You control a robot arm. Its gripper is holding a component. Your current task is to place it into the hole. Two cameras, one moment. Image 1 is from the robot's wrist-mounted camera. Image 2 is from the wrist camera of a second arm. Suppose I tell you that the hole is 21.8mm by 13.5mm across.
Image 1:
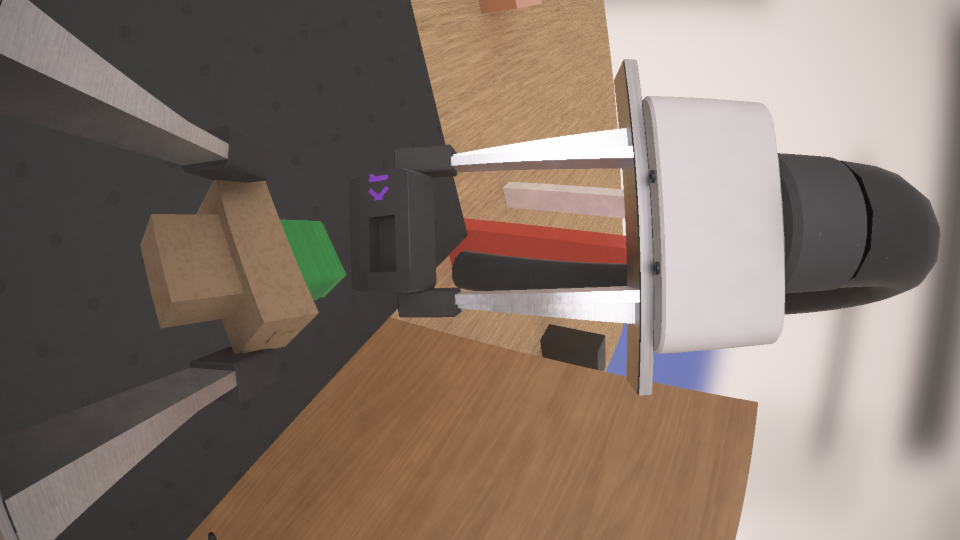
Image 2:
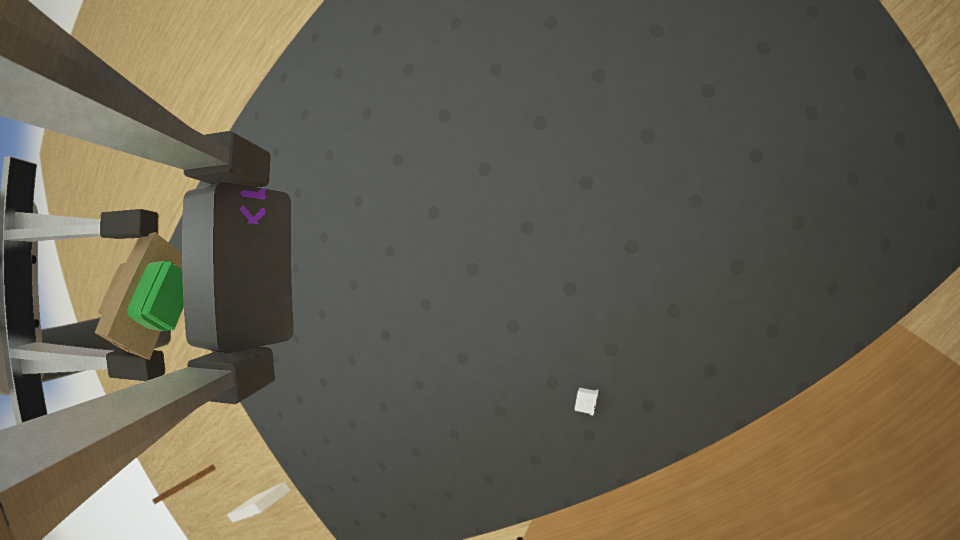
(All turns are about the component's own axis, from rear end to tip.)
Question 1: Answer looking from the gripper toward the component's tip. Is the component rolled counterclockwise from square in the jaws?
yes
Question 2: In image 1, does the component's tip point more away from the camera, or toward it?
away
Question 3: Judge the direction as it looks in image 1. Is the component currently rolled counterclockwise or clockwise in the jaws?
counterclockwise
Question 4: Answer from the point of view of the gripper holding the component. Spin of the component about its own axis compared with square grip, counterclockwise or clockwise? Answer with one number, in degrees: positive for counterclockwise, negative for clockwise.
32
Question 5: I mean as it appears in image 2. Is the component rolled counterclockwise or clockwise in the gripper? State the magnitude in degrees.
32 degrees clockwise
